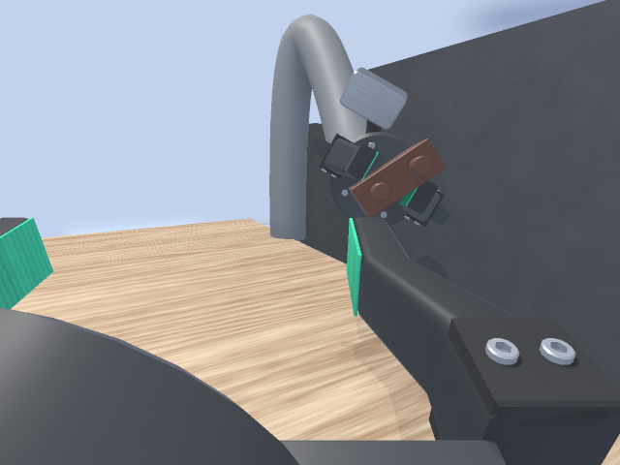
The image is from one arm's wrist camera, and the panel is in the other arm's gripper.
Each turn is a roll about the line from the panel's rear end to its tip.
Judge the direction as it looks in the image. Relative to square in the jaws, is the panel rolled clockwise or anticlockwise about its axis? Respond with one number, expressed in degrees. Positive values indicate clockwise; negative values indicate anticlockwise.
27

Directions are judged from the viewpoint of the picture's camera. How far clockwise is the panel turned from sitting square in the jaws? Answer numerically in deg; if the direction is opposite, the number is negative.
27

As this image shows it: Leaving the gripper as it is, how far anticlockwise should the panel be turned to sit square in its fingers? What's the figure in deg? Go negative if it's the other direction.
27

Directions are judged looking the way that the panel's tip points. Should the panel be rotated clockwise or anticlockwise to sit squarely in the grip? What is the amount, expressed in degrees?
clockwise, 27 degrees
